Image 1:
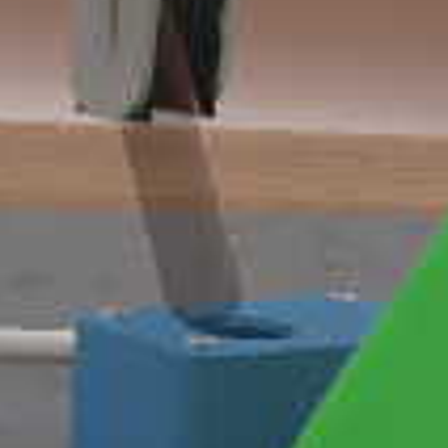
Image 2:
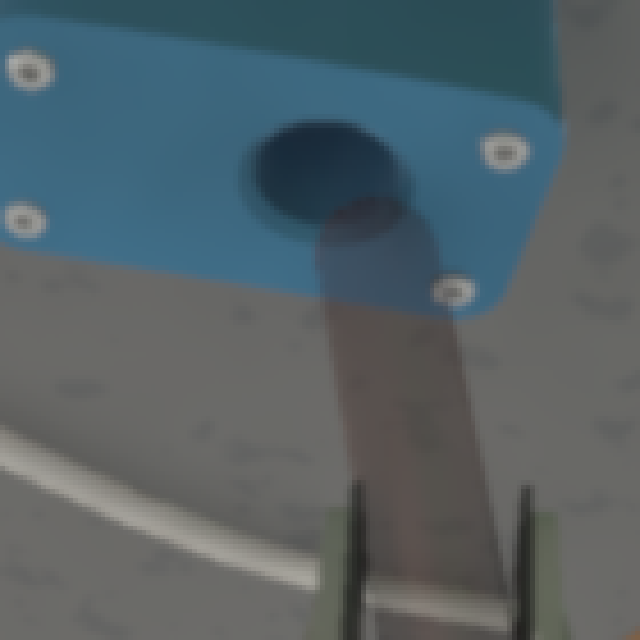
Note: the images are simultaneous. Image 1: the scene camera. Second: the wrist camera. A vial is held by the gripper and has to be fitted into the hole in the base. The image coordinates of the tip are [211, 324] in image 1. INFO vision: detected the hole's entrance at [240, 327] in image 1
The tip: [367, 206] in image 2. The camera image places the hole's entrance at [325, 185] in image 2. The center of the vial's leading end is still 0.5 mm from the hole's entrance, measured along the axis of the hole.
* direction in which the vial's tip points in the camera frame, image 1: [0.23, 0.95, 0.21]
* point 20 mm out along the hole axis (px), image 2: [309, 347]
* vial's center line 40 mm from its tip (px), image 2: [442, 611]
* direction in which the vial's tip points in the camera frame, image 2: [-0.16, -0.92, 0.37]
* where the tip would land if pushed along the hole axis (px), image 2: [367, 203]
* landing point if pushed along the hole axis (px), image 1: [211, 327]
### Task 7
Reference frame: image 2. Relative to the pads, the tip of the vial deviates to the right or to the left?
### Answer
left
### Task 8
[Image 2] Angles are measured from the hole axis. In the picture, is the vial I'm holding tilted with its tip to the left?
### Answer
Yes
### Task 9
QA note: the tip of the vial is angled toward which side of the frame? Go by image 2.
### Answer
Left
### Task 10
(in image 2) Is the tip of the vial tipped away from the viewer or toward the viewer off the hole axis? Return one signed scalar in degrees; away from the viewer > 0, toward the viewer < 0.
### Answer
-13
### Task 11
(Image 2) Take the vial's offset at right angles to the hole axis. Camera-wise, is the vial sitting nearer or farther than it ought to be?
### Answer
farther
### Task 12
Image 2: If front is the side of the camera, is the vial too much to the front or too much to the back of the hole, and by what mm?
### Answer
Too much to the back, 1.9 mm.
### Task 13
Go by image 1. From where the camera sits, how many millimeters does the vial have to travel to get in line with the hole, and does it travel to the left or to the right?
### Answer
4.2 mm, to the right
